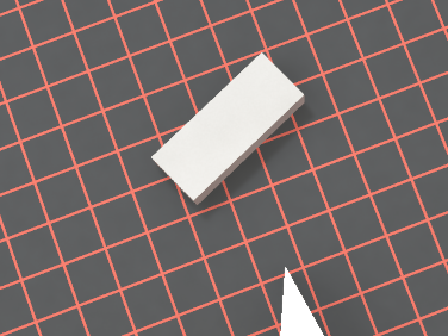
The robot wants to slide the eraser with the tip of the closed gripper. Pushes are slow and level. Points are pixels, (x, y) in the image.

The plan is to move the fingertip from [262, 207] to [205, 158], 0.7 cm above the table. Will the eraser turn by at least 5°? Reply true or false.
true
